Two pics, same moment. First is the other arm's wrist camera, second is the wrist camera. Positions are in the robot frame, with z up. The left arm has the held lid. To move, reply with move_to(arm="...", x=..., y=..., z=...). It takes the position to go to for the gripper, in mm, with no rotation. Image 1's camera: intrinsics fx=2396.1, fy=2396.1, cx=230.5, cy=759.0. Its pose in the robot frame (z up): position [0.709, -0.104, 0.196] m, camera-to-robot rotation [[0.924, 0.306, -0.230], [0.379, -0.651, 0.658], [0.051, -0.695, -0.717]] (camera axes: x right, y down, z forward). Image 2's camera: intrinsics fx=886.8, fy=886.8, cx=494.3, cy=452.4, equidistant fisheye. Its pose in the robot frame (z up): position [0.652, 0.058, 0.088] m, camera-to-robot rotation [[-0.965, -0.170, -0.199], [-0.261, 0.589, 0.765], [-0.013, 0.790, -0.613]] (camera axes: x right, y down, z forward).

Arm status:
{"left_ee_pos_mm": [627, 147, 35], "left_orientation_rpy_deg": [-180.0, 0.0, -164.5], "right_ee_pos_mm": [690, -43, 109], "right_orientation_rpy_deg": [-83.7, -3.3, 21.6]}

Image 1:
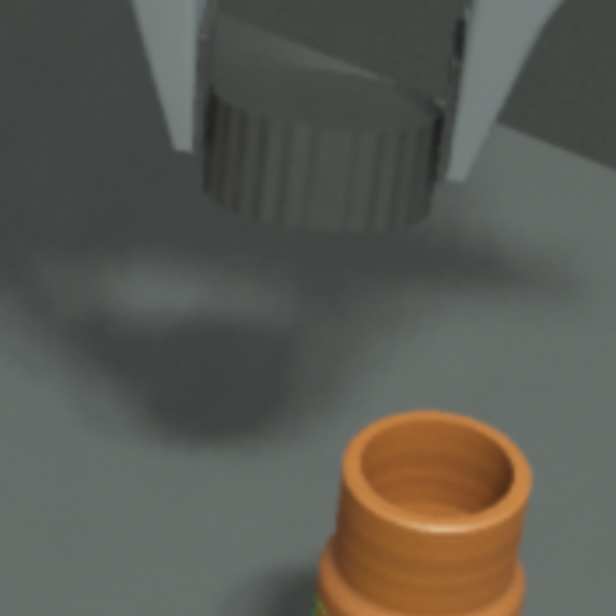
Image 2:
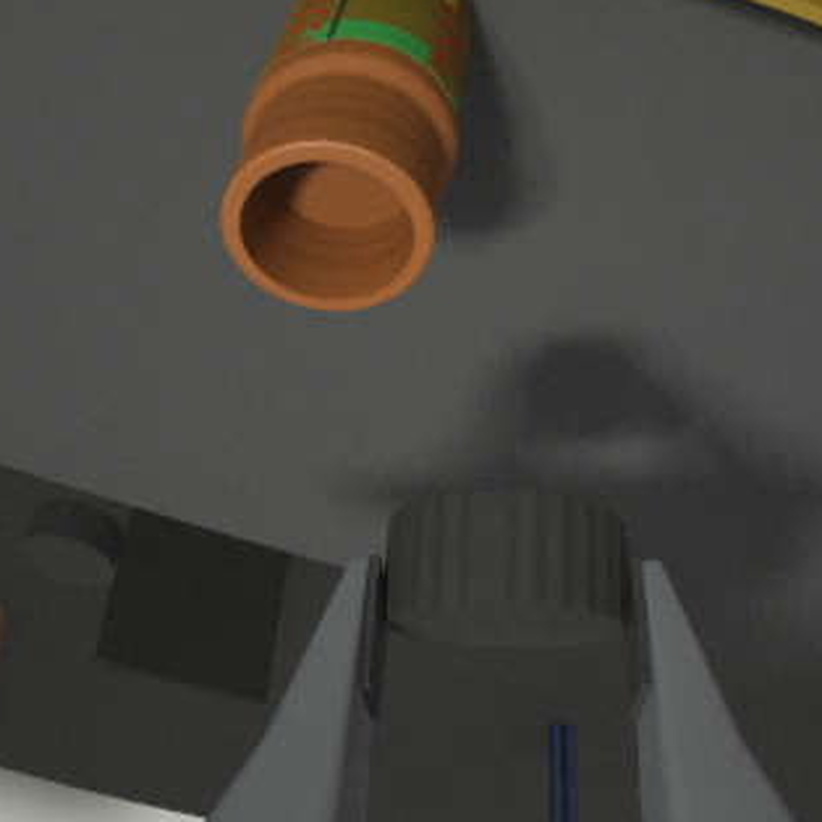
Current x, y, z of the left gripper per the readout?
[627, 147, 35]
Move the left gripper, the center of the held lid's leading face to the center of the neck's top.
move_to(arm="left", x=655, y=118, z=22)
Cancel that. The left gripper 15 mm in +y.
move_to(arm="left", x=627, y=162, z=35)
